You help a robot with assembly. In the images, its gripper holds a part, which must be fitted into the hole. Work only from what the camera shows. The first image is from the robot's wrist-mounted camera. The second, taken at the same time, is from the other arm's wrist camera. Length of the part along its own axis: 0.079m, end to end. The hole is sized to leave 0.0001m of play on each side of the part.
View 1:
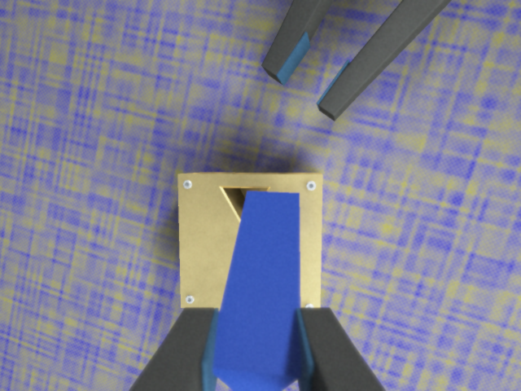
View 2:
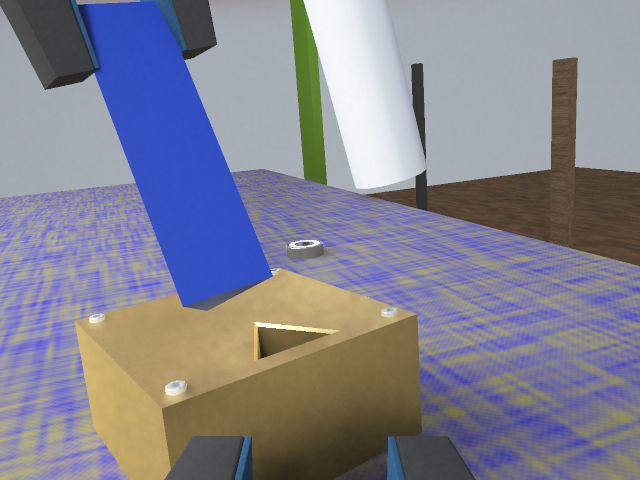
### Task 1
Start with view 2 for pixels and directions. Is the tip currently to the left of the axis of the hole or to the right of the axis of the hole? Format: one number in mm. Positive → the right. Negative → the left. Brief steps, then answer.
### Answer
Tip at (221, 298), hole at (283, 336)
Gap along the axis ≈ 15.3 mm
Pushed straight in, it lands at (228, 356)
Its miss has a component of 56.2 px to the left
Scale that way ≈ 3.94 px/mm
Offset = 56.2 / 3.94 = 14.3 mm
Answer: -14.3

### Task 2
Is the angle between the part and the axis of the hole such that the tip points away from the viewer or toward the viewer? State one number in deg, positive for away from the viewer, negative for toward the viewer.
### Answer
-25

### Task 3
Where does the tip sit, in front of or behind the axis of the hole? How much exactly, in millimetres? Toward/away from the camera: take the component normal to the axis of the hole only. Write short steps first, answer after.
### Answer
View 2: tip at (221, 298), hole at (283, 336)
View 1: tip at (273, 204), hole at (244, 201)
Let g be the gap along the axis, d the offset away from view 2's camera, and s the offset to the right in view 2
s ≈ -14.3 mm
In view 2 it looks 10.8 mm out along the axis: 0.93 g + 0.38 d + 0.02 s = 10.8
In view 1 it looks -11.0 mm out along the axis: 0.24 g + 0.8 d + 0.55 s = -11.0
Solving: g = 15.4 mm, d = -8.5 mm
Answer: In front, 8.5 mm

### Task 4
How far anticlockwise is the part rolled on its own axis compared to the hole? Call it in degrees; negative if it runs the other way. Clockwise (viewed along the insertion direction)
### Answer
-3

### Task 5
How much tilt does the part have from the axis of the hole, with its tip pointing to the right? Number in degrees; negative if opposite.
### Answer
16

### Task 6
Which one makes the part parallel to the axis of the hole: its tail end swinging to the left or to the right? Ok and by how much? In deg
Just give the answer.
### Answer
Right, 16°
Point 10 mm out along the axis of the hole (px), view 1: (240, 203)
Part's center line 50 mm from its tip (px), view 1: (263, 292)
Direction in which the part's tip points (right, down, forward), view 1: [0.10, -0.57, 0.82]
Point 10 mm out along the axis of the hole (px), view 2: (279, 301)
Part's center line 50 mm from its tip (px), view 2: (151, 117)
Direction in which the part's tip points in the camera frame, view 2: [0.39, 0.91, -0.16]
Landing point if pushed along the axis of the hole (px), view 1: (276, 200)
